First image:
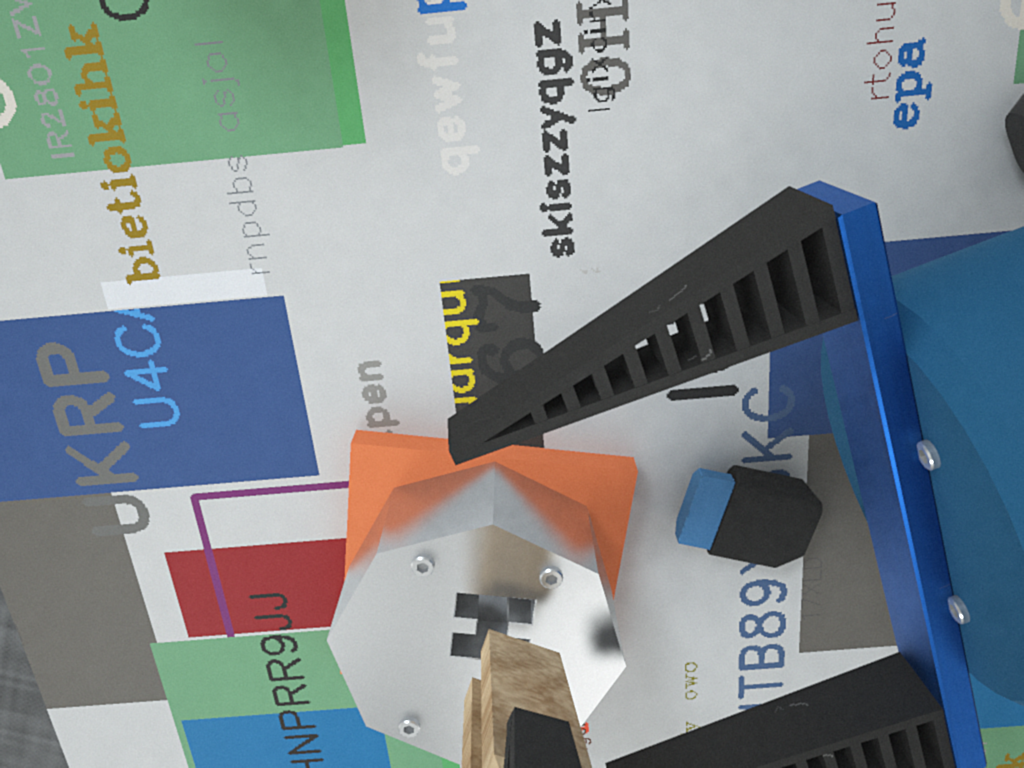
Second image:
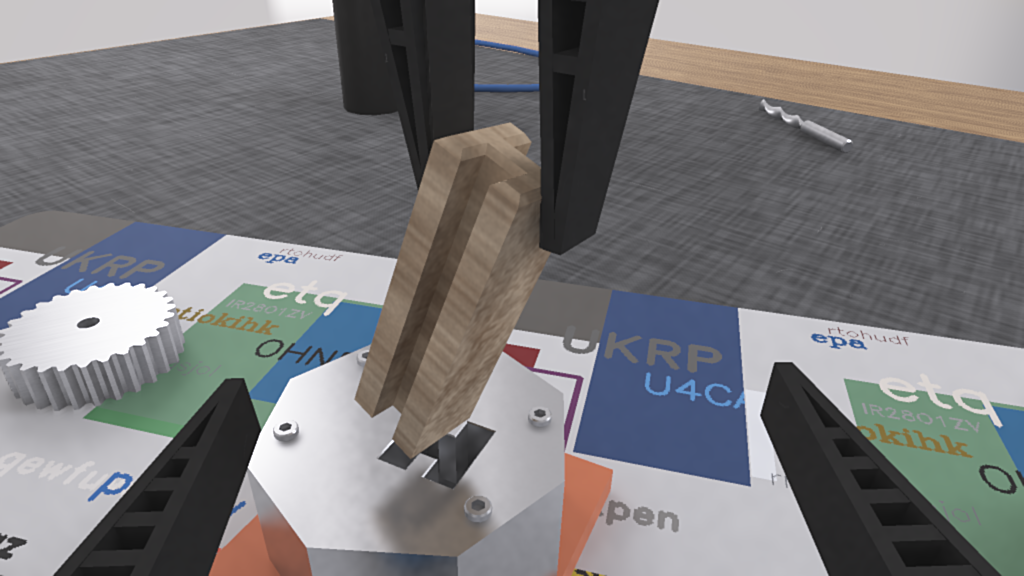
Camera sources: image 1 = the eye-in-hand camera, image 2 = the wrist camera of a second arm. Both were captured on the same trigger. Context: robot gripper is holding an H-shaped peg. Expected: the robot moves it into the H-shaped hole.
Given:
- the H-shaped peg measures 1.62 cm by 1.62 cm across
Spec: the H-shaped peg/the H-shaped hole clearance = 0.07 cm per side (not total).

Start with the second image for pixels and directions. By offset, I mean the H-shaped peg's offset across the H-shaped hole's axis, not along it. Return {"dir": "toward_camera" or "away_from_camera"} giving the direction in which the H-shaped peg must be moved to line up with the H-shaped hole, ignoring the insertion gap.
{"dir": "away_from_camera"}
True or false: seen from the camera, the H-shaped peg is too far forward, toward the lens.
True
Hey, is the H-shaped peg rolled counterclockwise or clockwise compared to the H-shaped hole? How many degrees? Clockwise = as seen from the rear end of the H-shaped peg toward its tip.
clockwise, 13°
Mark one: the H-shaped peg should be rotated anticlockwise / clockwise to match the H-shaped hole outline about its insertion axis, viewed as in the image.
anticlockwise
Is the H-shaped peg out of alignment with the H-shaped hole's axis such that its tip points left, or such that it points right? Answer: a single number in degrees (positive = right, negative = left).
-17
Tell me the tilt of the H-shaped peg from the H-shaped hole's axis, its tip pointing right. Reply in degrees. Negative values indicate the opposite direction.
-17
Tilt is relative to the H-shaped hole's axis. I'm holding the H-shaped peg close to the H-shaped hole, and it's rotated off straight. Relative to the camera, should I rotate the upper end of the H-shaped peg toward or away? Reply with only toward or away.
away
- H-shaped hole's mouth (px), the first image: (492, 629)
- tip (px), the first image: (511, 674)
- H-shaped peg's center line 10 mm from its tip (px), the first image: (513, 692)
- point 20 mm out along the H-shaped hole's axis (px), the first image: (490, 691)
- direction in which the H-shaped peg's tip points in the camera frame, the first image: [-0.04, -0.03, 1.00]
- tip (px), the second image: (411, 412)
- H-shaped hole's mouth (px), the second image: (437, 444)
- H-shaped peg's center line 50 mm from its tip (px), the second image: (493, 209)
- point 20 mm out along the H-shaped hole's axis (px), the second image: (433, 367)
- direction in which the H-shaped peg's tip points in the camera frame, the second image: [-0.34, 0.72, 0.60]
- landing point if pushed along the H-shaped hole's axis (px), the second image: (415, 455)
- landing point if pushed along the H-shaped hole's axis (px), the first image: (511, 639)
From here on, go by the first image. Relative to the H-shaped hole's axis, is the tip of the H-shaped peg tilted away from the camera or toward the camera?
away
